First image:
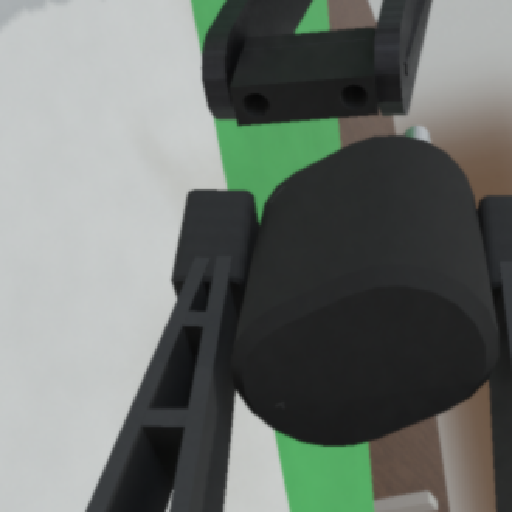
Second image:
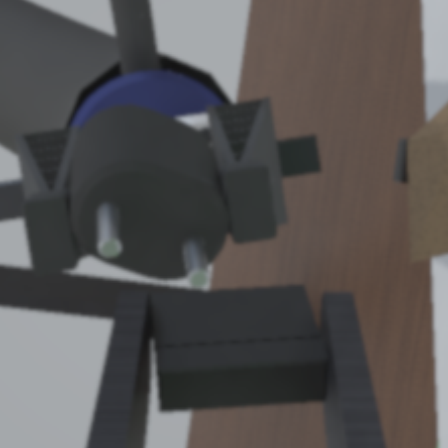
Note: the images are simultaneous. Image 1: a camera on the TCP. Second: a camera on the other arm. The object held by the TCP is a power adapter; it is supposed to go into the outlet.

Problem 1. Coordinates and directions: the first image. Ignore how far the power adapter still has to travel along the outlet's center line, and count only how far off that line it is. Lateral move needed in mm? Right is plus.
-12 mm
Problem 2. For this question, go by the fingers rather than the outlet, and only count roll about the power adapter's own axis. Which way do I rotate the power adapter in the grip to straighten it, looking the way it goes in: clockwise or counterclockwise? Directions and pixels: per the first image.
clockwise
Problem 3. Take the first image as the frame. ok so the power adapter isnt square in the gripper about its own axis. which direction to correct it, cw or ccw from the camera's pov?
cw
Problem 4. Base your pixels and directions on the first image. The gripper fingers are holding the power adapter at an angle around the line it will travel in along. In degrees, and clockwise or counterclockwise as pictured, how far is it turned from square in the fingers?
32 degrees, counterclockwise
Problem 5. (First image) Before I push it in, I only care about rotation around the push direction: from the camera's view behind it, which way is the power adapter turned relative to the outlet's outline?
Counterclockwise
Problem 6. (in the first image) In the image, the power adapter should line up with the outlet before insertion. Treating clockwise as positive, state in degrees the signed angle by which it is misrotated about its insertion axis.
-25°
